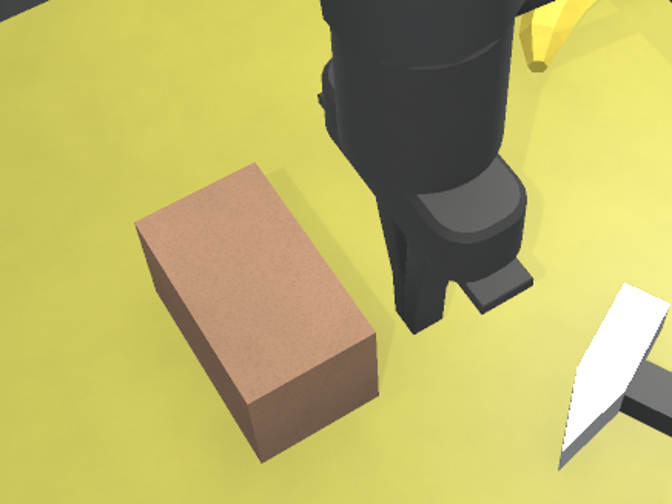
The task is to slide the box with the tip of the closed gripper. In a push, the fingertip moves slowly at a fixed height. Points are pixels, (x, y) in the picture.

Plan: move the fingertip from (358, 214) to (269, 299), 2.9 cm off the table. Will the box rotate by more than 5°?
No.
